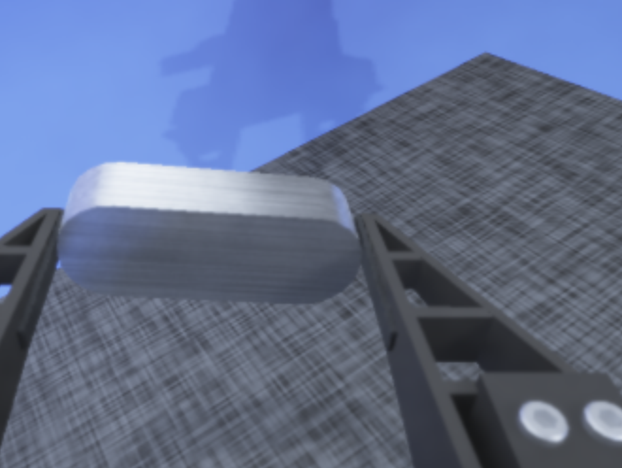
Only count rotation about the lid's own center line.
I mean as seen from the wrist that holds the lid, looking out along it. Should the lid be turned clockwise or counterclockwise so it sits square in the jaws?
counterclockwise

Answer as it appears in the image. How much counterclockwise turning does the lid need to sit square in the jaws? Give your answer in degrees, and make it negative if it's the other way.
5

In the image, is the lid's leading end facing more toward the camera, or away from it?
away

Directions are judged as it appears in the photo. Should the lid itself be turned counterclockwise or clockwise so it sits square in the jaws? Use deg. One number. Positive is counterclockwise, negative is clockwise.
5
